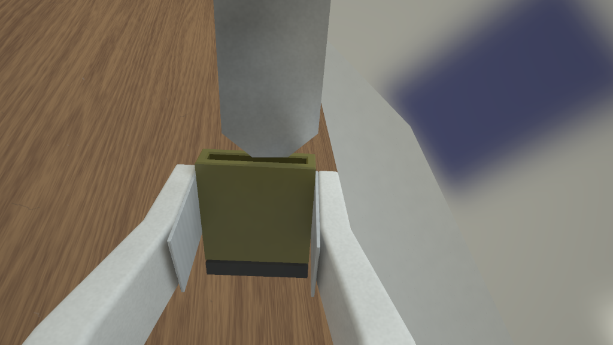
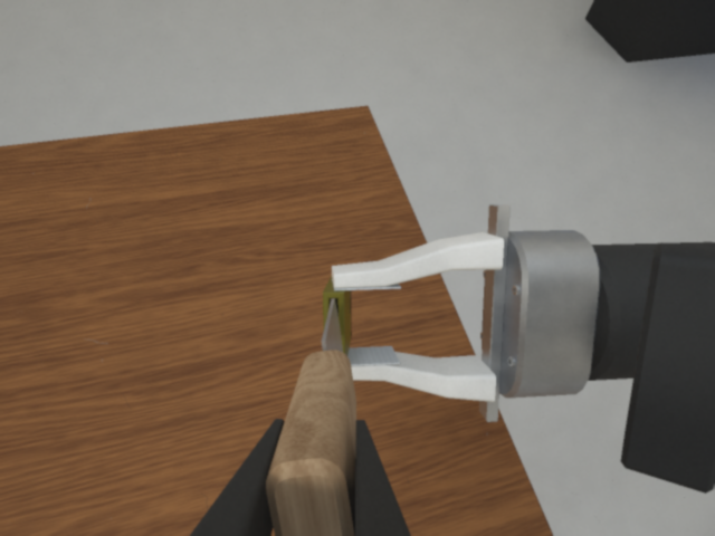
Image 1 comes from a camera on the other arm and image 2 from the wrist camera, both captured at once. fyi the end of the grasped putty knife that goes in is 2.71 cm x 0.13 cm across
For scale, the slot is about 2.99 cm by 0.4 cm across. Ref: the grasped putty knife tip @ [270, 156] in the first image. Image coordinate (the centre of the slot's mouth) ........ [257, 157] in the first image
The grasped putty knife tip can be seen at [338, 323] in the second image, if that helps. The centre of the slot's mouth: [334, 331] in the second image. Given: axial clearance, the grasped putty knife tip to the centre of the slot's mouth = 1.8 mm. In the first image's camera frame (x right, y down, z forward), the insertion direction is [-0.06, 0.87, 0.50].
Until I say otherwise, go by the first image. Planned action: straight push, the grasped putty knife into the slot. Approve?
No. Swing the grasped putty knife's back end 3 deg to the far side, pivoting on its tip. Turn it 7 deg clockwise, as seen from its back end. Shift the grasped putty knife 3.8 mm left and 2.6 mm to the far side. Then guide it straight in.
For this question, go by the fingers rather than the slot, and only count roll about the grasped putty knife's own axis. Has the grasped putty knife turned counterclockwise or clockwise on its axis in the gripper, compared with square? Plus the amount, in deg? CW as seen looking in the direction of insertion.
counterclockwise, 8 deg
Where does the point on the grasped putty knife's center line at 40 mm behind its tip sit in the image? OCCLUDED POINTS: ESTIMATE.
[272, 10]
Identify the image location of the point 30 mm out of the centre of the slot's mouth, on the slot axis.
[256, 56]
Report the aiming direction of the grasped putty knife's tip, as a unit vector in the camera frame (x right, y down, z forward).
[-0.07, 0.84, 0.54]
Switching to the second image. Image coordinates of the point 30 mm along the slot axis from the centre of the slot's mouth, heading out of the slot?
[326, 356]
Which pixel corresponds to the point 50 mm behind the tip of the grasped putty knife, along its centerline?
[332, 368]
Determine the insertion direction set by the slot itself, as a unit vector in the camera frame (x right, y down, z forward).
[0.06, -0.20, 0.98]
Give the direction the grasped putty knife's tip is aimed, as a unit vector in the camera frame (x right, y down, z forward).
[0.01, -0.19, 0.98]
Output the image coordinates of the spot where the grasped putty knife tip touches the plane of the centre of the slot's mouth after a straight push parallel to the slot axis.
[338, 322]
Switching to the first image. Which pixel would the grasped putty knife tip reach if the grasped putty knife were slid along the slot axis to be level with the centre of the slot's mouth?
[270, 161]
